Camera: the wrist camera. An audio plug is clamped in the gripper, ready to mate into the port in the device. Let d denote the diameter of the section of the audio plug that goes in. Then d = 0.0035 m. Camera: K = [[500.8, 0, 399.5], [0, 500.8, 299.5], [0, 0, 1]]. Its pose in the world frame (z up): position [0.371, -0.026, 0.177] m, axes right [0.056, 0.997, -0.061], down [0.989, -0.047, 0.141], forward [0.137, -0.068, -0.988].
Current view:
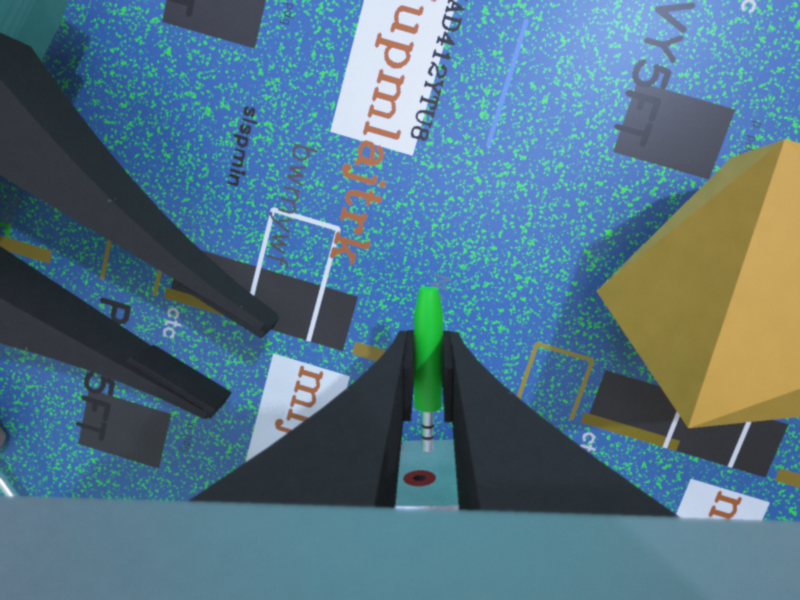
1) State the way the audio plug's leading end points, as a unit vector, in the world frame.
[0.99, -0.06, -0.10]
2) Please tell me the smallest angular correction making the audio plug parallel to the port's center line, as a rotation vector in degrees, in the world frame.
[0, -6, 3]
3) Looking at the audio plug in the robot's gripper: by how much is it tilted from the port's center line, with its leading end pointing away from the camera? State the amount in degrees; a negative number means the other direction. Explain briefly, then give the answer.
Leading end at (427, 450)
30 mm back along its center line: (428, 352)
If it were straight, that would be at (422, 349)
The difference has a component of 2.7 px towards the camera
At about 0.86 px/mm, that's 2.7 / 0.86 = 3.1 mm
Its back end leans asin(3.1 / 30) = 6° that way, so its leading end points away from the camera
=> 6
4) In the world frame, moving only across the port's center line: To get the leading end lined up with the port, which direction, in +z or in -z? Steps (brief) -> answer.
Move right ≈ -2.7 mm, along [0.00, 1.00, -0.04]
Move away from the camera ≈ 2.9 mm, along [0.00, -0.04, -1.00]
z: -2.7 × -0.04 + 2.9 × -1.0 = -2.8 mm
=> -z
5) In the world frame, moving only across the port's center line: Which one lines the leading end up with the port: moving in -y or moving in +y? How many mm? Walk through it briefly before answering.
Move right ≈ -2.7 mm, along [0.00, 1.00, -0.04]
Move away from the camera ≈ 2.9 mm, along [0.00, -0.04, -1.00]
y: -2.7 × 1.0 + 2.9 × -0.04 = -2.8 mm
=> -y, 2.8 mm
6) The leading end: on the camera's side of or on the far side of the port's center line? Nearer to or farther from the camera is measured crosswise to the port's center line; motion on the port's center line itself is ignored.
camera's side
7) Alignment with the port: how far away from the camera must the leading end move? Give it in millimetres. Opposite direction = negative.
2.9
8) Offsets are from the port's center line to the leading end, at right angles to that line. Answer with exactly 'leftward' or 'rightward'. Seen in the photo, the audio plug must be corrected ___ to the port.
leftward
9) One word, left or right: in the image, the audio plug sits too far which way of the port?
right
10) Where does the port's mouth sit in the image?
(419, 478)
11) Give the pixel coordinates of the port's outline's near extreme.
(419, 481)
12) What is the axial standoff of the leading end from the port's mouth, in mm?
10.0 mm
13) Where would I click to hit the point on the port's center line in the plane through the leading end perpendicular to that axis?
(417, 446)
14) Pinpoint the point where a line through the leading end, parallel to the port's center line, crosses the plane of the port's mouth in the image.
(429, 482)
